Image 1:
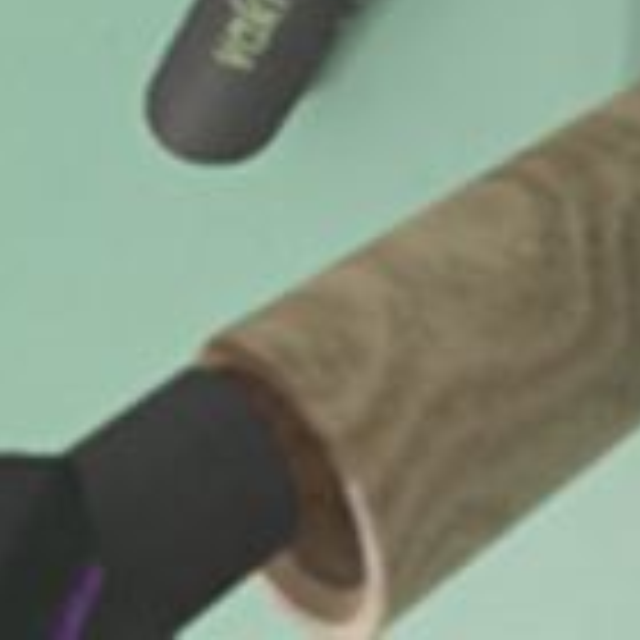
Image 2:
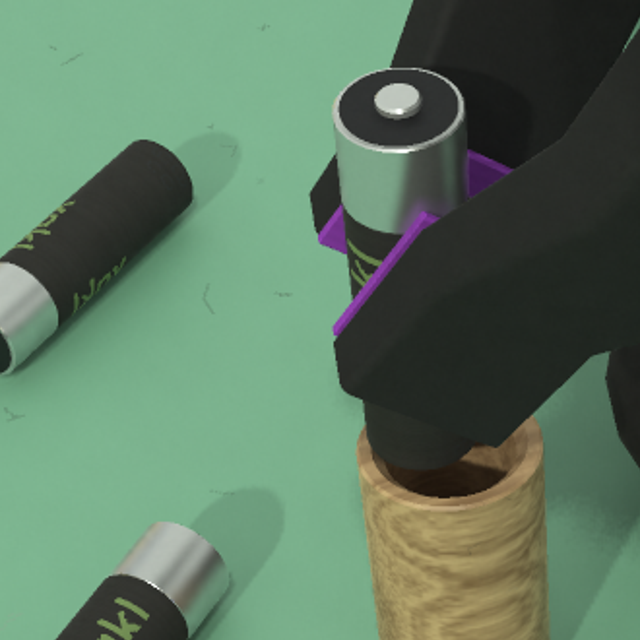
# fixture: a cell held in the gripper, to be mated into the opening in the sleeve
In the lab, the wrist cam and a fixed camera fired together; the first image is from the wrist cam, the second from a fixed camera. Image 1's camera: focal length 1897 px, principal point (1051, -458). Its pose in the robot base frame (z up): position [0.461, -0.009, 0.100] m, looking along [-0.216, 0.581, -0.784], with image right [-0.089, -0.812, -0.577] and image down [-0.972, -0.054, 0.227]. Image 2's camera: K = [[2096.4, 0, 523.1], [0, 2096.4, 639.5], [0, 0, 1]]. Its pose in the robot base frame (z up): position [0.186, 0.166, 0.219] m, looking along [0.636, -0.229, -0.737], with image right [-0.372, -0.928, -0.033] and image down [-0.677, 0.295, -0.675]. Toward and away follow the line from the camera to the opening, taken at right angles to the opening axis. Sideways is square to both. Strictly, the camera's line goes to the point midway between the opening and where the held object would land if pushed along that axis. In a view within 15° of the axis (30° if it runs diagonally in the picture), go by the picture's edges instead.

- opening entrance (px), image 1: (279, 494)
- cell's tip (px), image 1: (242, 451)
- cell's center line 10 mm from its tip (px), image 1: (105, 553)
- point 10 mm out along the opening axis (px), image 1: (141, 589)
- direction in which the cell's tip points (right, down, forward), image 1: [0.58, -0.31, 0.76]
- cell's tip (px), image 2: (423, 430)
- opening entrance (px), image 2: (449, 443)
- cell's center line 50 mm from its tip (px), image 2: (398, 106)
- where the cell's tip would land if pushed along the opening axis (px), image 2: (423, 434)
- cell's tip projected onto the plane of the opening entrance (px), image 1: (251, 445)
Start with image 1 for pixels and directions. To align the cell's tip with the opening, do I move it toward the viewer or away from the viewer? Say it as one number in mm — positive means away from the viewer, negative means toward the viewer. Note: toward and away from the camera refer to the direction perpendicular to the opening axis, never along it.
-0.2
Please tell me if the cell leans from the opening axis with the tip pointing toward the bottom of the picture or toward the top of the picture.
up
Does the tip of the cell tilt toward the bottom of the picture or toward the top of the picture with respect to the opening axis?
up
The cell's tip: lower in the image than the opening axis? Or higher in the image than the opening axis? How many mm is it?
higher, 3.8 mm
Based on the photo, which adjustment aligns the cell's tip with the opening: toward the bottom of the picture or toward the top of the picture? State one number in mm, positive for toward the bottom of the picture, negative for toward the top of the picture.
3.8
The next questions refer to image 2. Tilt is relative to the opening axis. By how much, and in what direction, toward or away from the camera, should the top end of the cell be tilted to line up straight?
5° away from the camera
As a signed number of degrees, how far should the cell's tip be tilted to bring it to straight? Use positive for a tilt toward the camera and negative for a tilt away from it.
+5°
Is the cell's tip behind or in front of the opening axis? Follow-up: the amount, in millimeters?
behind, 2.1 mm
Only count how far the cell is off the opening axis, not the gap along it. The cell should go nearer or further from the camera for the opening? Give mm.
Nearer, 2.1 mm.
